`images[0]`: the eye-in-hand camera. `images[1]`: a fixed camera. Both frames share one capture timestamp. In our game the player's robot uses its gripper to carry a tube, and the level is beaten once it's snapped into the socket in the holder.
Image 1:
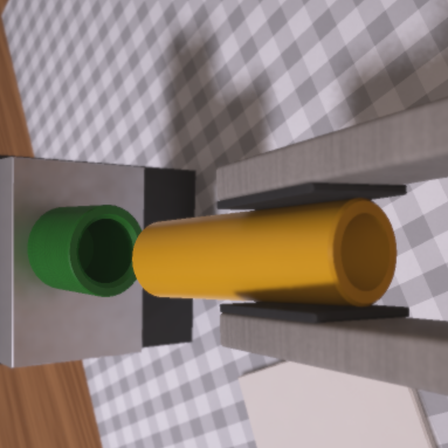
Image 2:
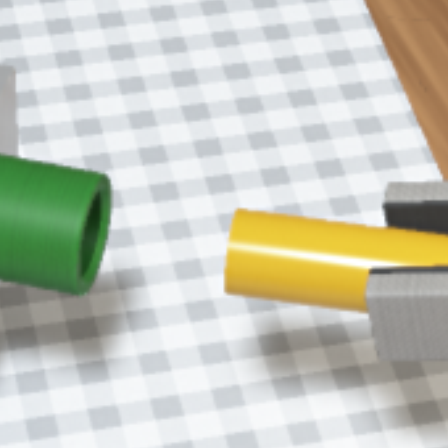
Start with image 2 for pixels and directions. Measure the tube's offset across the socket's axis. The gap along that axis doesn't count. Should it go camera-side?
No.
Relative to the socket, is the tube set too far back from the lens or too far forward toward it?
Too far forward toward the lens, 3.2 mm.
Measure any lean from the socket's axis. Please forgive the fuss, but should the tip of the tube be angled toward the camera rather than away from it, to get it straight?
No
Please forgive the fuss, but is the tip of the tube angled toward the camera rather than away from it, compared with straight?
Yes
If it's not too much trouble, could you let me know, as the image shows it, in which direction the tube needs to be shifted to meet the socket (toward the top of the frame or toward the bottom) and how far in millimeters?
Toward the bottom of the frame, 2.0 mm
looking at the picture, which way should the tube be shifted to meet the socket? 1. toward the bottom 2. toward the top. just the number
1
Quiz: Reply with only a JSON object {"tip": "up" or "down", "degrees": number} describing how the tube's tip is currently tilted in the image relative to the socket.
{"tip": "down", "degrees": 3}
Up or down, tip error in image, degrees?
Down 3°
